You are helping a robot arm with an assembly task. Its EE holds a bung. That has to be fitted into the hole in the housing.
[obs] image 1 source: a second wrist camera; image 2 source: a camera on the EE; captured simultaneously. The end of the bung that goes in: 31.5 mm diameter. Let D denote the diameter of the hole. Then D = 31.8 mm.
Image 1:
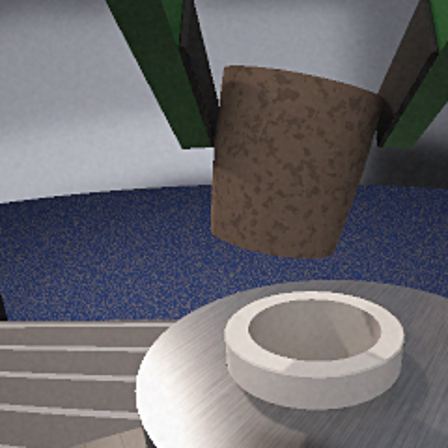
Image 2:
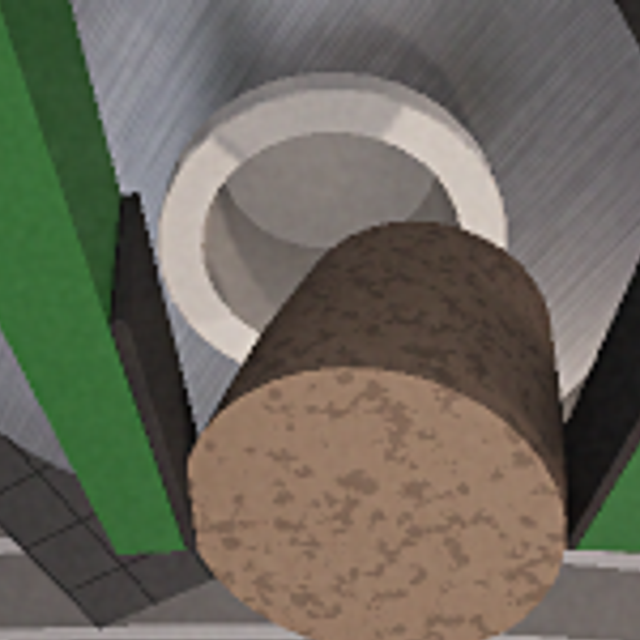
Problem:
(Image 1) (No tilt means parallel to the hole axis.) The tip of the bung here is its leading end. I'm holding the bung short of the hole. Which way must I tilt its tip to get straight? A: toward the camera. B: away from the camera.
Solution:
B
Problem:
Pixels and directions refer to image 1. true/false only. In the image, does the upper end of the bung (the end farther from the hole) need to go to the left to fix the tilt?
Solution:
true
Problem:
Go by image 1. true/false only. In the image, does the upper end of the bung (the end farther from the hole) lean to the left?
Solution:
false
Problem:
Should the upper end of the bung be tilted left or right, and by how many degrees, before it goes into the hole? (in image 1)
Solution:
Left, 11.4 degrees
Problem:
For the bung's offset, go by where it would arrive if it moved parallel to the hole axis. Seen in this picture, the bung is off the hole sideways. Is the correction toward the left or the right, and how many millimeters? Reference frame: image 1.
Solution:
Toward the right, 9.6 mm
